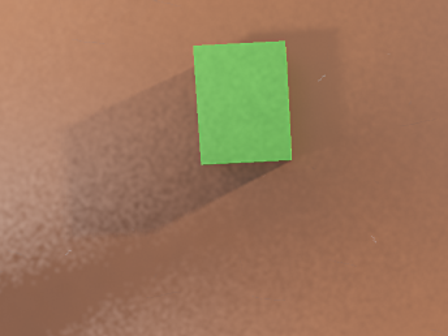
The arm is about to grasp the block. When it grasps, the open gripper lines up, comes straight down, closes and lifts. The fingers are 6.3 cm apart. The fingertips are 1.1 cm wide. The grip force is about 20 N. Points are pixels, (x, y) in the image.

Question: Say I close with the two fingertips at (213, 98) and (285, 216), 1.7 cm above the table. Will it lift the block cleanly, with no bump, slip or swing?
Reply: No.
